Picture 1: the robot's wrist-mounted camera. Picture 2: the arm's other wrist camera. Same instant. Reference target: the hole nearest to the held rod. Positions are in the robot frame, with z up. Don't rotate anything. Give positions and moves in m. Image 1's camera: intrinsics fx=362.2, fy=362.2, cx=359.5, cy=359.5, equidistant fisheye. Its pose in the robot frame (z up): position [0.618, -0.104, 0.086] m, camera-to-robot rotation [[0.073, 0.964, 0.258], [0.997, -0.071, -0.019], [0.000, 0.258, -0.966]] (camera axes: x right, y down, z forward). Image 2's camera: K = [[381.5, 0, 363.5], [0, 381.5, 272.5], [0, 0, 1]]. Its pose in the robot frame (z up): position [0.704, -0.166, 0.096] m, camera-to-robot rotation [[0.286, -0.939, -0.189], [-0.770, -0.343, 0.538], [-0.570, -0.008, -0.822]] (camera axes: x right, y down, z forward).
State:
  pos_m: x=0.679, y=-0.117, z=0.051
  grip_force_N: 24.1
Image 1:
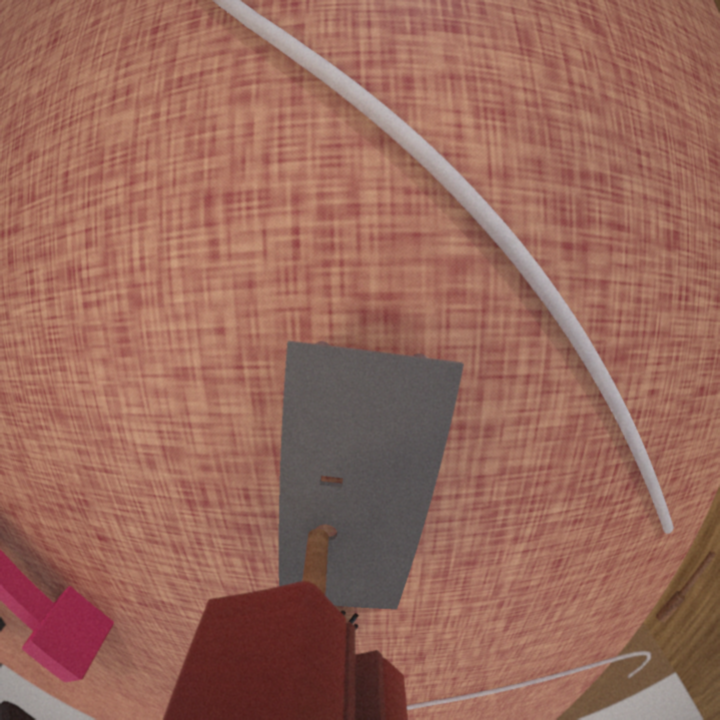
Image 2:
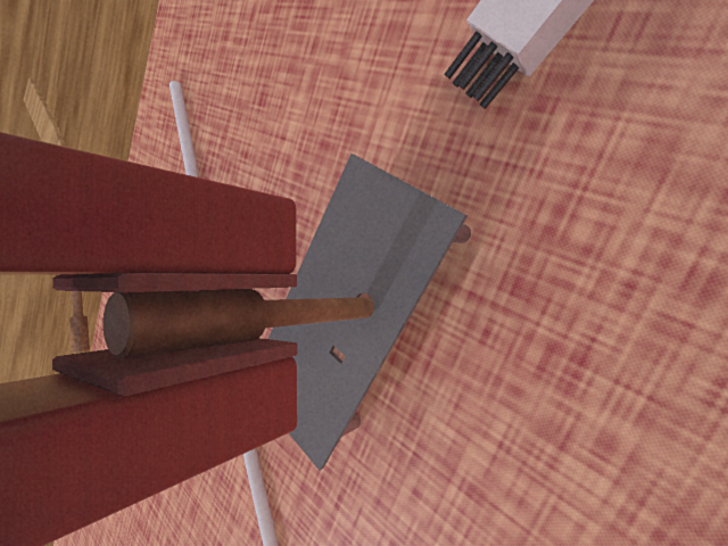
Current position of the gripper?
x=0.679, y=-0.117, z=0.051
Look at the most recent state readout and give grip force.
24.1 N
